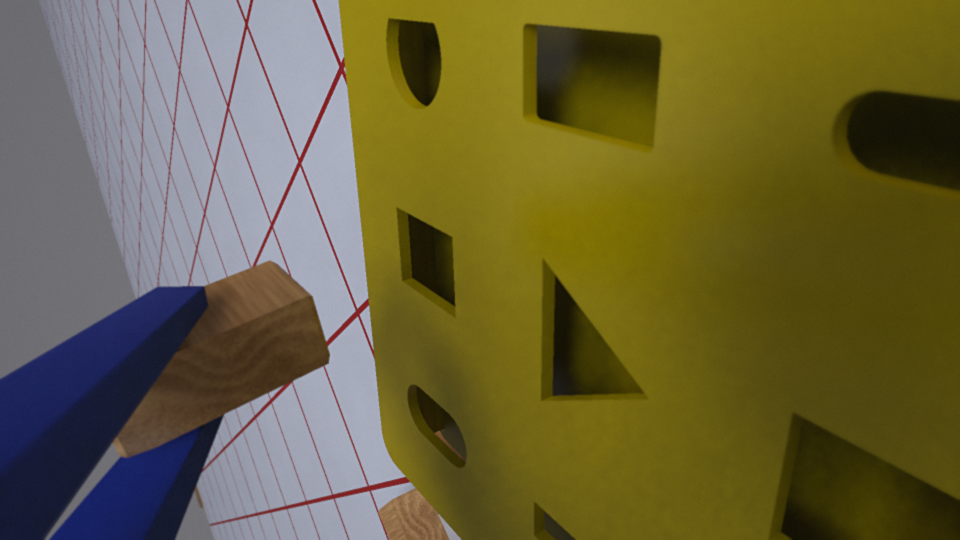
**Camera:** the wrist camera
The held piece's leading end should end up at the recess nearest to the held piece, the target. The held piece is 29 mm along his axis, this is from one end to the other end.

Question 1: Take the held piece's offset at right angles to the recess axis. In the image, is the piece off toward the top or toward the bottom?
Bottom
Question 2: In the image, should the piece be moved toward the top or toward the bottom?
Top
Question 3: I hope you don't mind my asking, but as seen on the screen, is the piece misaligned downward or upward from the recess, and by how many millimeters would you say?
Downward, 1.8 mm
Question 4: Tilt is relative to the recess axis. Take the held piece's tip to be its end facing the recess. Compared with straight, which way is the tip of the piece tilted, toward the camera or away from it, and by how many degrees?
Toward the camera, 4°
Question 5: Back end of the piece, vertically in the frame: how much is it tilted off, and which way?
7°, down
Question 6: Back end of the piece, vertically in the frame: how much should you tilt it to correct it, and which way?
7°, up
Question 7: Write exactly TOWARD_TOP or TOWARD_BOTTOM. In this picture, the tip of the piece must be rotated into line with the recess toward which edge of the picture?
TOWARD_BOTTOM
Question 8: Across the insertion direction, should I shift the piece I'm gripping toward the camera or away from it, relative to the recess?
I should shift it away from the camera.
